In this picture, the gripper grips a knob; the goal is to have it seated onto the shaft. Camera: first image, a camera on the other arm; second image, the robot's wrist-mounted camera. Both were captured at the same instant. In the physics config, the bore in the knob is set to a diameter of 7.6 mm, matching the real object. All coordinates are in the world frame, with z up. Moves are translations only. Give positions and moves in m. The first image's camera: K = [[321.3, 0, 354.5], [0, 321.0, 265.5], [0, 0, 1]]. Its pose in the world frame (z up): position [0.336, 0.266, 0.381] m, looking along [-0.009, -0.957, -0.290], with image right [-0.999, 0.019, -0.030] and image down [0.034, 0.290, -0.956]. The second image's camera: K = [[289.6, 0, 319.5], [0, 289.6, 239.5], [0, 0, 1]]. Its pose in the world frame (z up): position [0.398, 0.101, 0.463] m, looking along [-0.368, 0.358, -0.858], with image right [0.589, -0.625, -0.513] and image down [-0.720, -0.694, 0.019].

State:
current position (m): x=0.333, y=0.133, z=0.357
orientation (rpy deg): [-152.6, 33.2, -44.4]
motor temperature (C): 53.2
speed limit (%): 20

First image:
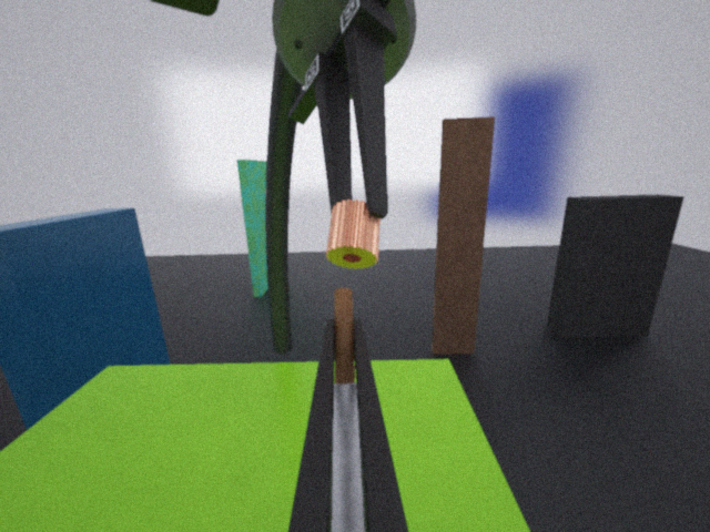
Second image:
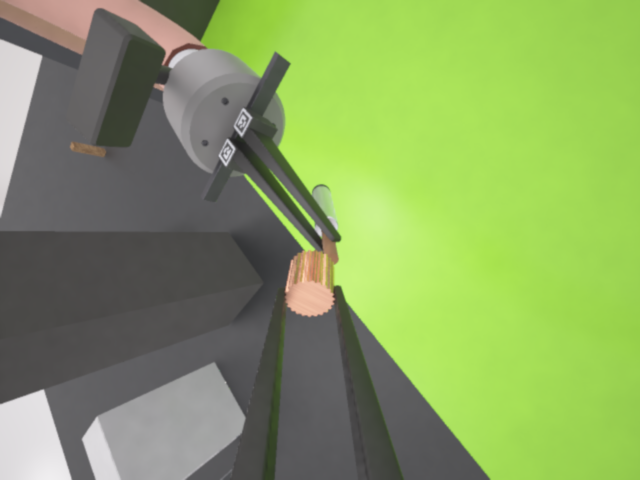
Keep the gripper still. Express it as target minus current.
x=0.000, y=0.000, z=0.000
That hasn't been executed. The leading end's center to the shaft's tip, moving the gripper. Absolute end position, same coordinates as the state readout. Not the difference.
x=0.337, y=0.133, z=0.343
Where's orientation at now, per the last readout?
[-152.6, 33.2, -44.4]
